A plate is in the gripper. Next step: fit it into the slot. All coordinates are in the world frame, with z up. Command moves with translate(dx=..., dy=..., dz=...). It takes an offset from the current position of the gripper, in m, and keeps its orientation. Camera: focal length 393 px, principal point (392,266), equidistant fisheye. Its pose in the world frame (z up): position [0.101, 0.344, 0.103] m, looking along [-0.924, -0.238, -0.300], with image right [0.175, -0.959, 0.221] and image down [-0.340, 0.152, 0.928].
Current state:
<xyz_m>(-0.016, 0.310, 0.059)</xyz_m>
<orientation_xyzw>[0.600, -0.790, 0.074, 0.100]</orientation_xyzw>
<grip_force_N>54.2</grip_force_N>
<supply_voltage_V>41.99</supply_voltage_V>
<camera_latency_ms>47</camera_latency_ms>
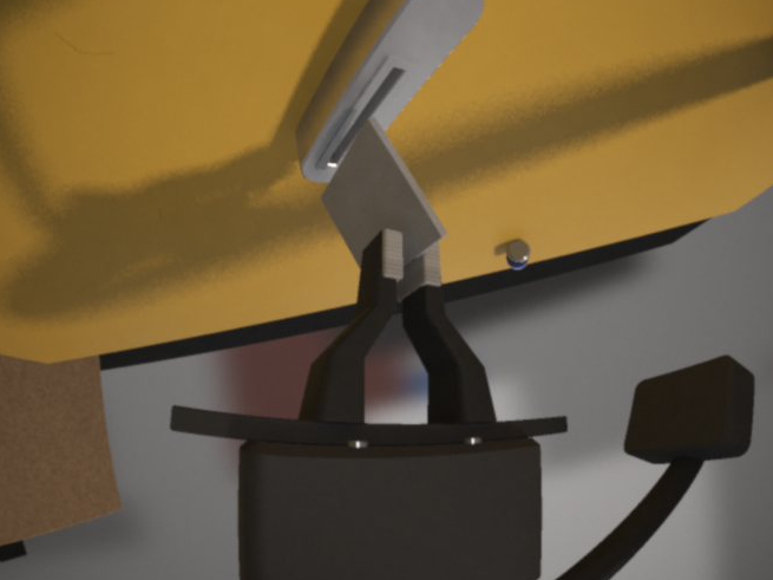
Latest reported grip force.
54.2 N

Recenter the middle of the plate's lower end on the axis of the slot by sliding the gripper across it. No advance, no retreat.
translate(dx=0.014, dy=-0.006, dz=0.000)
